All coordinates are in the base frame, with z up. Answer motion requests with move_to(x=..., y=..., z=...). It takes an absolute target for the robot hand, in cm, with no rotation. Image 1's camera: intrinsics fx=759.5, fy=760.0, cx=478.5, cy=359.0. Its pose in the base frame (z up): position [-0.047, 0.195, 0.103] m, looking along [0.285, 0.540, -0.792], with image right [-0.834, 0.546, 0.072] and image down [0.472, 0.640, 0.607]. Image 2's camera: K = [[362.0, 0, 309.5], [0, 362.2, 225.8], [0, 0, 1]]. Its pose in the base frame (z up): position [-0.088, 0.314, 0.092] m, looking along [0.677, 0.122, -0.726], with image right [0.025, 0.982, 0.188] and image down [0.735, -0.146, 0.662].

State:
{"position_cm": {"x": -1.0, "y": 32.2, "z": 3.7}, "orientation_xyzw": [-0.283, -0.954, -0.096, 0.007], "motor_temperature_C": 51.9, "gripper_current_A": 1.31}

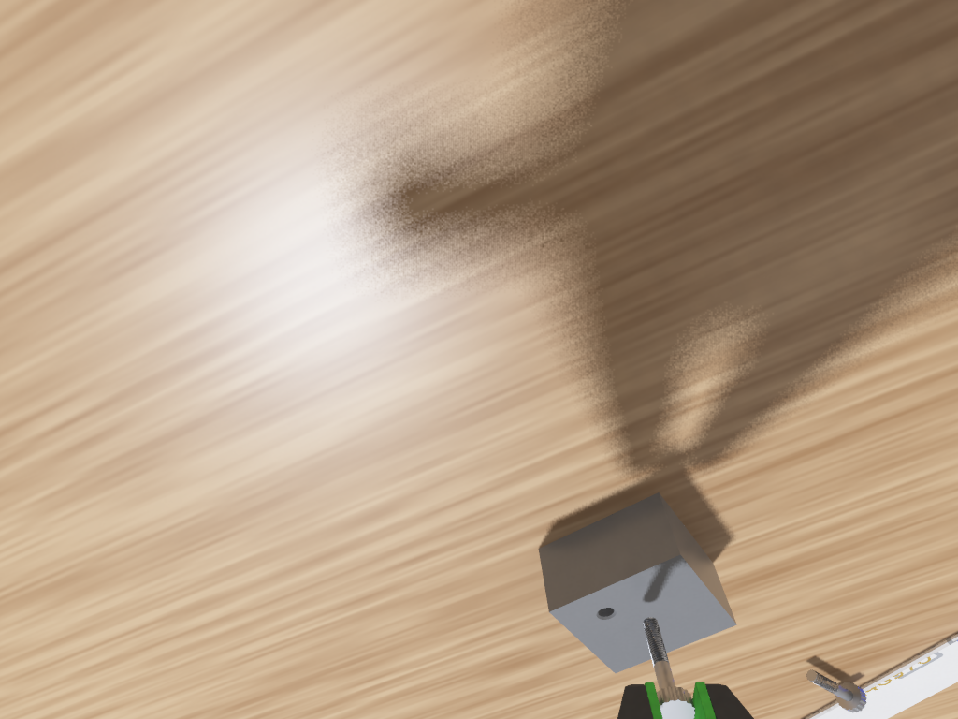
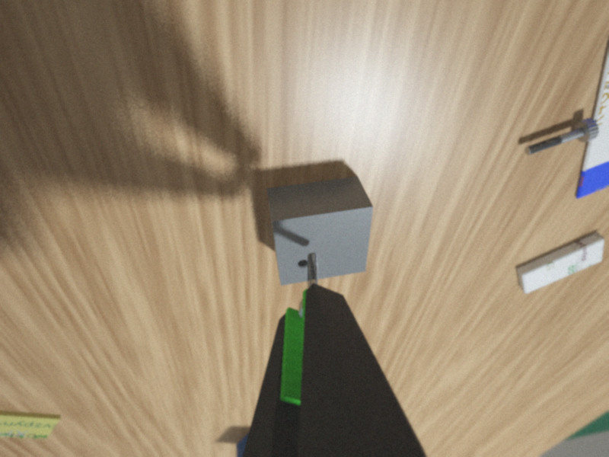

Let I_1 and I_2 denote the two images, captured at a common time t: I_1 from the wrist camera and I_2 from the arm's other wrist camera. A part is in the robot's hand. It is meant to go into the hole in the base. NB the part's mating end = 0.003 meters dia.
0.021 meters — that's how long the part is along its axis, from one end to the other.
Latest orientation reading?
[-0.283, -0.954, -0.096, 0.007]
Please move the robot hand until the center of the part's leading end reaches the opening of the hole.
move_to(x=-0.3, y=32.0, z=3.3)
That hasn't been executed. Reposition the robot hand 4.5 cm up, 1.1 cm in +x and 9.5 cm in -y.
move_to(x=0.1, y=22.7, z=8.2)
